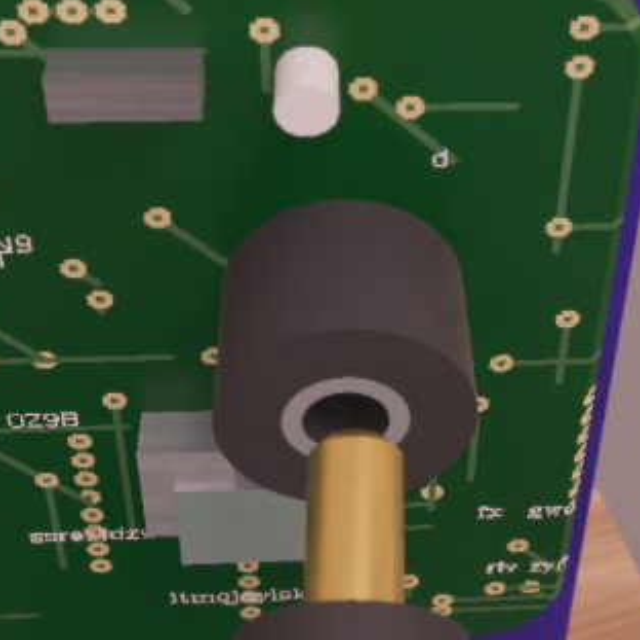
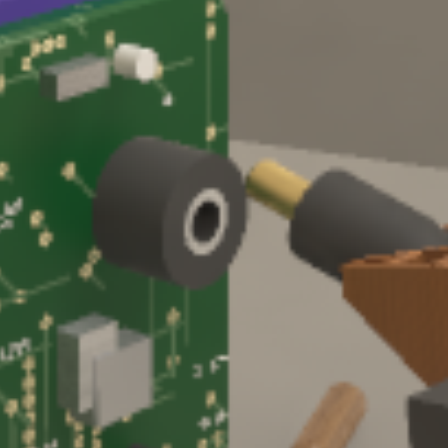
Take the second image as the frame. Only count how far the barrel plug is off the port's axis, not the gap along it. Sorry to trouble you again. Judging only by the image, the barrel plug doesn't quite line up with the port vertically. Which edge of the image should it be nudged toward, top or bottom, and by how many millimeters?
Bottom, 7 mm

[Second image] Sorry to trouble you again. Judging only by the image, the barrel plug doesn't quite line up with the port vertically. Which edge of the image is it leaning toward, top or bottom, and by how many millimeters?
Top, 7 mm

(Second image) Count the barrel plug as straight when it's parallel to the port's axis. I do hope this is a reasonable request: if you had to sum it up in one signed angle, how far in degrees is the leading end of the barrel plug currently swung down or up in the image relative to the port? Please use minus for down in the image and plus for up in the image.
+12.4°

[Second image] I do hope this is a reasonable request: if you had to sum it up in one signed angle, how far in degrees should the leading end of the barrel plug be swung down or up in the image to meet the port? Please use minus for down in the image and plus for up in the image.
-12.4°

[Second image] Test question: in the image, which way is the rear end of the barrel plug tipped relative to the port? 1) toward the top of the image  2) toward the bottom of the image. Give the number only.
2

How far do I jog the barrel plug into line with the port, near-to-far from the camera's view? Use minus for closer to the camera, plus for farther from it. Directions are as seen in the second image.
+3 mm
